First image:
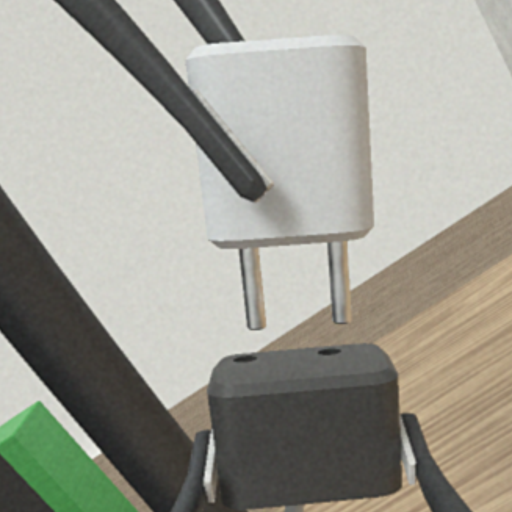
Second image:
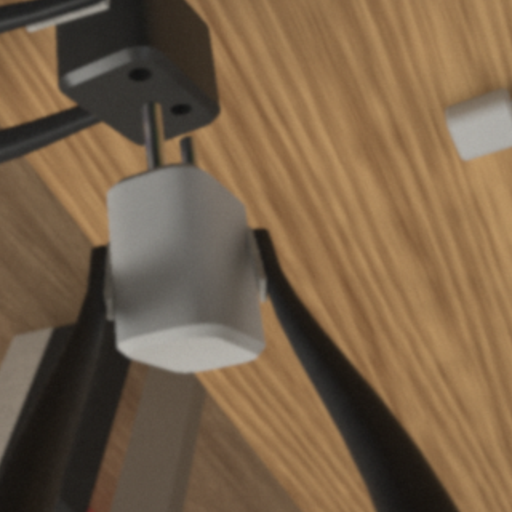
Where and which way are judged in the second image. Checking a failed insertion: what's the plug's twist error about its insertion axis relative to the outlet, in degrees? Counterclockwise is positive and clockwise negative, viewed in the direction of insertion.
-3°
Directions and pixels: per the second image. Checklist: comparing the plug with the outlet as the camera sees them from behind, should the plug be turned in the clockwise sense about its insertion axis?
No
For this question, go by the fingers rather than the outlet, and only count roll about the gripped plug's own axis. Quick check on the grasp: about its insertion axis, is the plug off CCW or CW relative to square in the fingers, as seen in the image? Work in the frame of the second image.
CCW
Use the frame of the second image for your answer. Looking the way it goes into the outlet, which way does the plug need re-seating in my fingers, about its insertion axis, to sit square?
Clockwise
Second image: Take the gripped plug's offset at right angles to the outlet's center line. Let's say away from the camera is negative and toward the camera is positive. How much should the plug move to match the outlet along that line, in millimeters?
+3.1 mm
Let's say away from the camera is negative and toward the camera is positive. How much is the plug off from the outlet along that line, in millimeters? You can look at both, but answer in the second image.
-3.1 mm
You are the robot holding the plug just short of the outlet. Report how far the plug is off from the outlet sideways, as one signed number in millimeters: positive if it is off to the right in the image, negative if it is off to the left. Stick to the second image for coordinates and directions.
+1.3 mm
